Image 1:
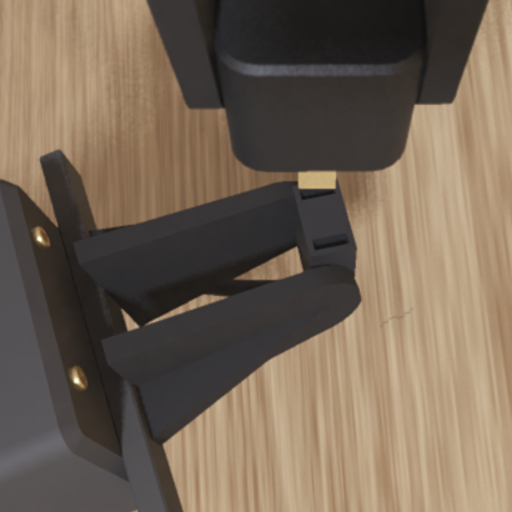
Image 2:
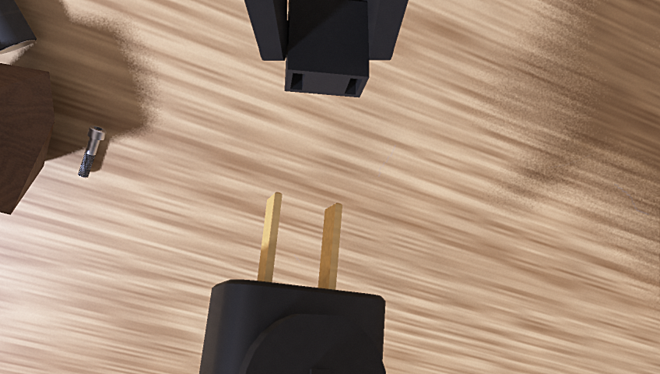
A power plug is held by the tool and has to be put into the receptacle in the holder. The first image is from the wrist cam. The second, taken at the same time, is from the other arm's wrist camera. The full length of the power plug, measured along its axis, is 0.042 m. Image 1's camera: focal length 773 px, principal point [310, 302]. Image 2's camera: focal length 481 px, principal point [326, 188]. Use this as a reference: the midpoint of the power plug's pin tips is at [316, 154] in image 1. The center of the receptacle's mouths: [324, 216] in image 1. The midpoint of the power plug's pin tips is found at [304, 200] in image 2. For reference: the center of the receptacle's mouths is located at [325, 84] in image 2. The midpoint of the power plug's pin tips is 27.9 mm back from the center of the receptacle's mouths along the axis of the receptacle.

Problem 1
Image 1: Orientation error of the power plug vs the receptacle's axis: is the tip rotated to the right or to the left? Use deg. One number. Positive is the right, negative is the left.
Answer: -1
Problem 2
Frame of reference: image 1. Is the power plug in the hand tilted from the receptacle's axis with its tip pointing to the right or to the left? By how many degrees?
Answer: 1° left
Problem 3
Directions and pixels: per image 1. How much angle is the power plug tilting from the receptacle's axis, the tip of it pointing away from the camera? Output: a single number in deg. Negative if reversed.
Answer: 4
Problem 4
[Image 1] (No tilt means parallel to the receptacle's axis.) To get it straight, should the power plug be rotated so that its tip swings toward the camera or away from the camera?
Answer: Toward the camera
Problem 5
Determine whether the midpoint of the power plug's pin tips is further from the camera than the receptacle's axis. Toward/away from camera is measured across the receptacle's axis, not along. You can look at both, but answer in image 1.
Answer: no
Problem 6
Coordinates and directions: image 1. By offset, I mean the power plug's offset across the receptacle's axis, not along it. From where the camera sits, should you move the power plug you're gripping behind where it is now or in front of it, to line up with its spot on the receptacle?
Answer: Behind
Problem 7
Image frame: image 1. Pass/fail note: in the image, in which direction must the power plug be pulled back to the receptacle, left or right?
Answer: Right
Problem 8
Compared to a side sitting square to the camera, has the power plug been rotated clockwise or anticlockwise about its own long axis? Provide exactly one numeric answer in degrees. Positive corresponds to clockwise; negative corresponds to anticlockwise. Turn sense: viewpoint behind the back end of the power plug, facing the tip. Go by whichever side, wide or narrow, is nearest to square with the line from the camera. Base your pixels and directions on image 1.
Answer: -2
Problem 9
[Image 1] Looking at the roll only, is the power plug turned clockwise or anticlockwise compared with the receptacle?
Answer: clockwise
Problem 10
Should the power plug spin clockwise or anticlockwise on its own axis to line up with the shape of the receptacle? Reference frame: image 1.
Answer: anticlockwise
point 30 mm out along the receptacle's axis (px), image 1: [323, 126]
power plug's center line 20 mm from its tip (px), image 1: [317, 83]
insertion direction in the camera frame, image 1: [0.02, 0.43, 0.90]
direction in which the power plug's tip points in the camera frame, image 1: [0.00, 0.37, 0.93]
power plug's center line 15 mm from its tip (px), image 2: [297, 274]
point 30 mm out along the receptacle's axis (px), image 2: [322, 214]
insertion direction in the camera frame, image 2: [0.02, -0.96, 0.27]
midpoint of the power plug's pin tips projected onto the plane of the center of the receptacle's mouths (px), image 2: [308, 77]
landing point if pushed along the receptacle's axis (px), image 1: [318, 234]
